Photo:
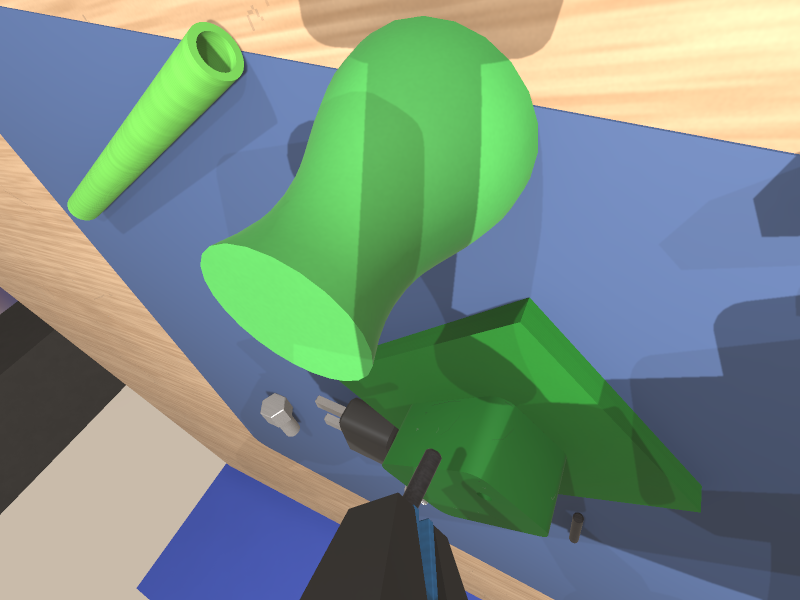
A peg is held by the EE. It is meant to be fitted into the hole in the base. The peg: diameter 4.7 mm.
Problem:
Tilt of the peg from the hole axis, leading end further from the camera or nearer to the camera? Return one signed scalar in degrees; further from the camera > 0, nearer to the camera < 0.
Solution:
-3
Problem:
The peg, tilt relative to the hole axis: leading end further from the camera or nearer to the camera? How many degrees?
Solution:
Nearer, 3°
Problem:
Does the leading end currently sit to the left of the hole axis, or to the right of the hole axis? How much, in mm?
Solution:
Left, 17 mm
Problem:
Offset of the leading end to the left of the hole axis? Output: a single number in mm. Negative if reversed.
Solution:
17
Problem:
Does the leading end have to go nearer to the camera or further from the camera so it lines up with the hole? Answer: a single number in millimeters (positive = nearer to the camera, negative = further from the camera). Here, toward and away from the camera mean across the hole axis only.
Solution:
-27
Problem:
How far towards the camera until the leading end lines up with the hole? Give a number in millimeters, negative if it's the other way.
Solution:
-27
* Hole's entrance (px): x=484, y=496
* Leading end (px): x=435, y=451
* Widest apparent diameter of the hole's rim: 17 px
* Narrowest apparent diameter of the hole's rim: 5 px
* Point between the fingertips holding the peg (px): x=400, y=519
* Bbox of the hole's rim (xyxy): [476, 492, 492, 500]
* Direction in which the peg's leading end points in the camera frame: [0.48, -0.72, 0.50]
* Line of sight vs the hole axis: 74°
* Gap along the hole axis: 3 mm
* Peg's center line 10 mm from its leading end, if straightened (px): x=419, y=488
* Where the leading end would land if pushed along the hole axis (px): x=438, y=442
